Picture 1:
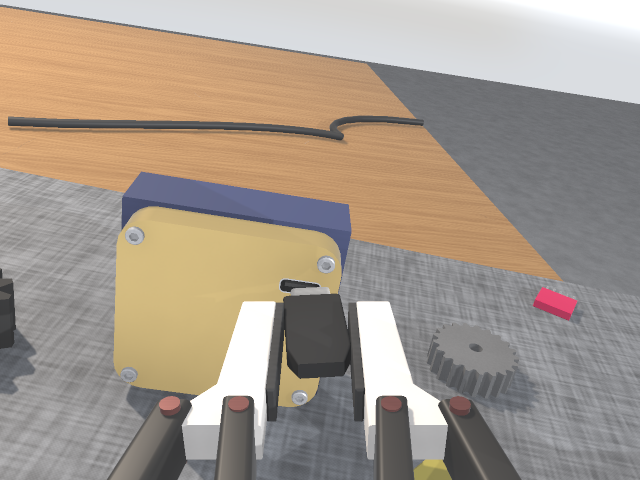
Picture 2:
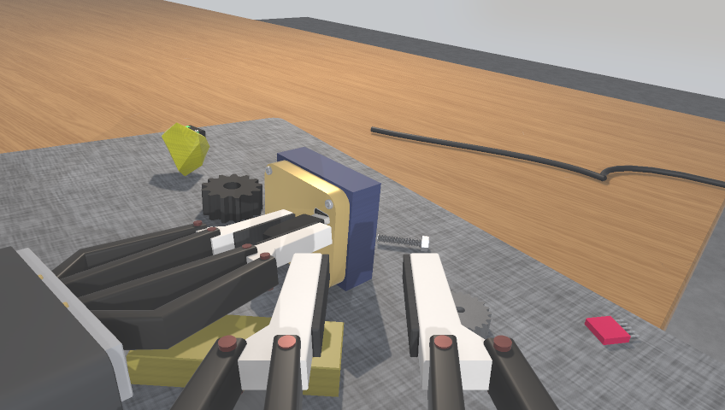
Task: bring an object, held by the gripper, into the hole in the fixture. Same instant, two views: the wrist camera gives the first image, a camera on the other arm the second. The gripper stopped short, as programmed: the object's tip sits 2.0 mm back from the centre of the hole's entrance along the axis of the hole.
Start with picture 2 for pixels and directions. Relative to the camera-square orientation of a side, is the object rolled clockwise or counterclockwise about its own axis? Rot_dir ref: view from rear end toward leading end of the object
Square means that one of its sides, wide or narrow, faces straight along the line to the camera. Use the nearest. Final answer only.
Clockwise

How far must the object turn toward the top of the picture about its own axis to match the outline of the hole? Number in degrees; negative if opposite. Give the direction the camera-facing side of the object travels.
-10

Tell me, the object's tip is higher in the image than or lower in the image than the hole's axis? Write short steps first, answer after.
Leading end at (322, 218), hole at (321, 215)
Gap along the axis ≈ 2.0 mm
Pushed straight in, it lands at (325, 217)
Its miss has a component of 3.4 px toward the bottom of the picture
Scale that way ≈ 1.74 px/mm
Offset = 3.4 / 1.74 = 2.0 mm
Answer: Lower
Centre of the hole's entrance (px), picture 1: (300, 287)
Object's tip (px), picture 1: (310, 292)
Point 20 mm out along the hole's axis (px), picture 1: (298, 323)
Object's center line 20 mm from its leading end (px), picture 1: (315, 329)
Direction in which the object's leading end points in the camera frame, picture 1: [-0.09, -0.45, 0.89]
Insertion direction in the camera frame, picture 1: [0.00, -0.44, 0.90]
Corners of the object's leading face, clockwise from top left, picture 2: (314, 213), (329, 217), (330, 223), (315, 219)
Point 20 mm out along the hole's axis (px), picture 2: (293, 224)
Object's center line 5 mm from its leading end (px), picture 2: (316, 221)
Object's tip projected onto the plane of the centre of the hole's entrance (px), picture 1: (310, 289)

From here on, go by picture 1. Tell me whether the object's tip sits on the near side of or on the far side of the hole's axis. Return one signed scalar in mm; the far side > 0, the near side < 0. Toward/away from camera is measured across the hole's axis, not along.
0.5

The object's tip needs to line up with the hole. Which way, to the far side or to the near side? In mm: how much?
0.5 mm to the near side
